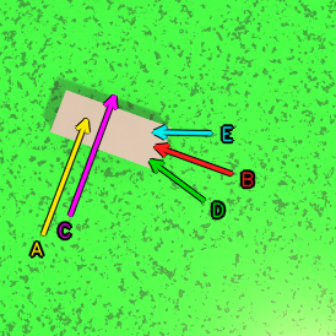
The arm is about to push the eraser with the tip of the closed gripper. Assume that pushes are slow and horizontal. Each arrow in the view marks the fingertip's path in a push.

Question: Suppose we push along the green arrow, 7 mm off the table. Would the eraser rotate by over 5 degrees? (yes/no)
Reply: no
